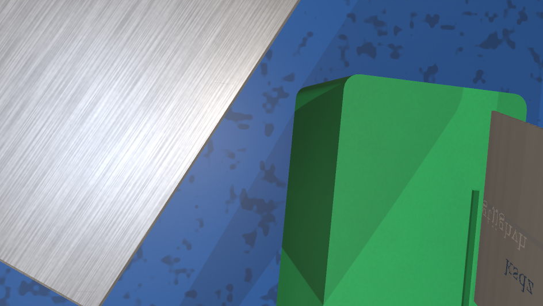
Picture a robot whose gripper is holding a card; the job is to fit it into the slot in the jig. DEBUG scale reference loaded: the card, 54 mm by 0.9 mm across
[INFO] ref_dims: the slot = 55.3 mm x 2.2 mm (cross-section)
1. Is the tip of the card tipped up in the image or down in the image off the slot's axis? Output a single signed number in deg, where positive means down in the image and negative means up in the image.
-14
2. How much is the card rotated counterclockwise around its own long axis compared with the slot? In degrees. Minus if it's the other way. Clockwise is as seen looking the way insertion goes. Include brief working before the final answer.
Across its tip, its midline runs from (475, 296) to (492, 115)
Matched to the slot, that would run from (464, 295) to (503, 116)
So it's rolled about 7° counterclockwise
Final answer: +7
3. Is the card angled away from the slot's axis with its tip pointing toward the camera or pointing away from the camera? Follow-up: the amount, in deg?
8 degrees away
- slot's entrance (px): (467, 289)
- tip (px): (483, 209)
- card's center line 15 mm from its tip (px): (509, 229)
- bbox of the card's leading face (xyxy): [473, 115, 494, 296]
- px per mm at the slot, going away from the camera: 3.2
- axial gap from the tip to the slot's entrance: 5.2 mm
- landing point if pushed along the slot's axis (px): (471, 206)
